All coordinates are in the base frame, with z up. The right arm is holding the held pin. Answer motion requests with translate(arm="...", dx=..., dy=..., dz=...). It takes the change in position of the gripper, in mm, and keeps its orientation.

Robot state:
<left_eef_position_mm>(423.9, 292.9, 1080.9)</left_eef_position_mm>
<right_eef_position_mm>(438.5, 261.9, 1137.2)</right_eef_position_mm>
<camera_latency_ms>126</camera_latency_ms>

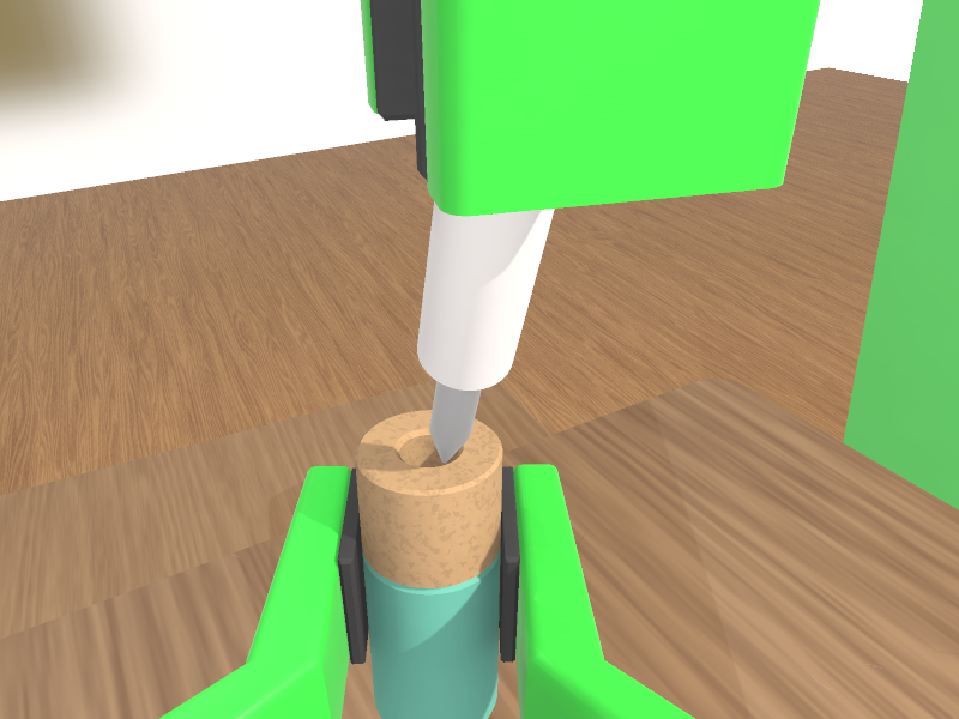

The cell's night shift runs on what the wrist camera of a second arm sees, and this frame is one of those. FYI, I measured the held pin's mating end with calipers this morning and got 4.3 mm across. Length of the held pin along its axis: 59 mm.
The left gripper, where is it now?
(423.9, 292.9, 1080.9)
